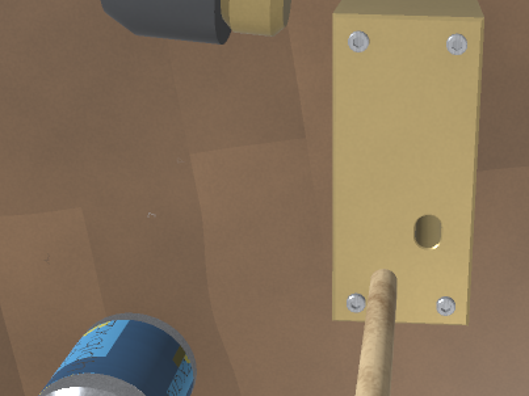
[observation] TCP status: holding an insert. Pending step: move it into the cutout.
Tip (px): (383, 285)
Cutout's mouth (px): (428, 232)
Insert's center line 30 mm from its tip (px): (374, 376)
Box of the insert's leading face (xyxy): [370, 269, 397, 302]
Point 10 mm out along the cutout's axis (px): (428, 252)
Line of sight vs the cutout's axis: 25°
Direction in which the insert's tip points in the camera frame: [0.03, -0.26, 0.96]
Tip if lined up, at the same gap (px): (428, 272)
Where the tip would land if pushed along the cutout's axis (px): (388, 244)
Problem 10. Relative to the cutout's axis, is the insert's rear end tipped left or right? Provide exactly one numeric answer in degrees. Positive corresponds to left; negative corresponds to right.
0
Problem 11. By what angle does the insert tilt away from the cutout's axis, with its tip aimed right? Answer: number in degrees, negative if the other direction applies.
0
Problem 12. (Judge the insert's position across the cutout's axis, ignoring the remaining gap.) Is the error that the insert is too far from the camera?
Yes
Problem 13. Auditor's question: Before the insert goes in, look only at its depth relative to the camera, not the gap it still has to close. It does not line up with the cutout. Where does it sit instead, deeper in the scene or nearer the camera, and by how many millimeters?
Deeper in the scene, 3.3 mm
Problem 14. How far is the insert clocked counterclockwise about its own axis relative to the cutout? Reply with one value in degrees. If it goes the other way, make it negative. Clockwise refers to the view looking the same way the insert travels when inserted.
2
